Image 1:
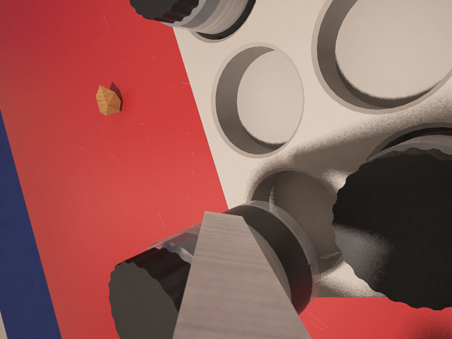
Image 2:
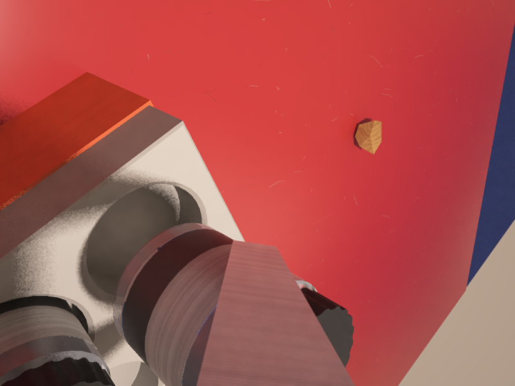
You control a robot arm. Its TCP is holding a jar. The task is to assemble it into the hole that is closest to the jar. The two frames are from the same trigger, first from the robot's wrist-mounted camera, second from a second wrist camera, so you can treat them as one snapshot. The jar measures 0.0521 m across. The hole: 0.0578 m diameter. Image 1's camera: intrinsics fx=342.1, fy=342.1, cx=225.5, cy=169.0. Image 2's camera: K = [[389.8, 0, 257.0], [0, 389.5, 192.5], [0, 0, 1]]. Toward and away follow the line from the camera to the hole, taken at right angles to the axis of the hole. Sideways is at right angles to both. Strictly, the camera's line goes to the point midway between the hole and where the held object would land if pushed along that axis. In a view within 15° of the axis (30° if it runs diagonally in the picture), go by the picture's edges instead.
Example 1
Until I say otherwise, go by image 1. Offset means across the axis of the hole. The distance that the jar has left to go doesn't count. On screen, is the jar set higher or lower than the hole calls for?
lower
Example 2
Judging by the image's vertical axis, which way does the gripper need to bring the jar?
Up
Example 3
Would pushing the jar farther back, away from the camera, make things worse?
No
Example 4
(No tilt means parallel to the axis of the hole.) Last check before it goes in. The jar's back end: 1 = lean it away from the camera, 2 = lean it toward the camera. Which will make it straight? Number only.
2
